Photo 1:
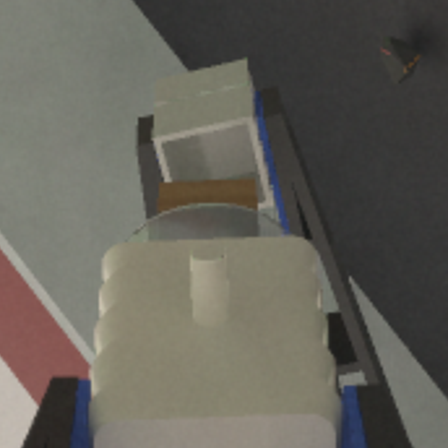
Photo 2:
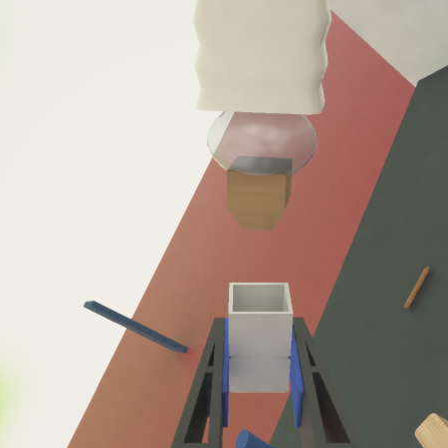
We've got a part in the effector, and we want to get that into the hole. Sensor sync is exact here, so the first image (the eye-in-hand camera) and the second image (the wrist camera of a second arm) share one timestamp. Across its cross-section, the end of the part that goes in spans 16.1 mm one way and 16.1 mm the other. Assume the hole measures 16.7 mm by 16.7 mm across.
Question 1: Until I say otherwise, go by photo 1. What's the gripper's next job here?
Roll the part 11.2° counterclockwise, as seen from its tail end. Shift the part 1 mm right and 4 mm to the far side. Then push it straight in.
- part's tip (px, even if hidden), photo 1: (208, 204)
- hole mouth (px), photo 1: (214, 172)
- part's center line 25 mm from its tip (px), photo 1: (210, 274)
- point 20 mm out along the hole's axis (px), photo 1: (215, 220)
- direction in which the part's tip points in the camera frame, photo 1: [0.00, -0.52, 0.85]
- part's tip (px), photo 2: (259, 223)
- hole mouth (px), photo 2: (259, 297)
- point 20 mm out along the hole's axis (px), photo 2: (261, 238)
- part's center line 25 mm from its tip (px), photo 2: (261, 138)
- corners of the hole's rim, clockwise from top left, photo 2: (233, 284), (284, 284), (288, 311), (232, 311)
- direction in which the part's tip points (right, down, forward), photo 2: [0.00, 0.86, 0.51]
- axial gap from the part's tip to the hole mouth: 23 mm
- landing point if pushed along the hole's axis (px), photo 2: (258, 290)
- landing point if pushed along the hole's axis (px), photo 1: (206, 151)
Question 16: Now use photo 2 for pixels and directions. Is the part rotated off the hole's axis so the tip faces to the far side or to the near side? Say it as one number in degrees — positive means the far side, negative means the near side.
0.0
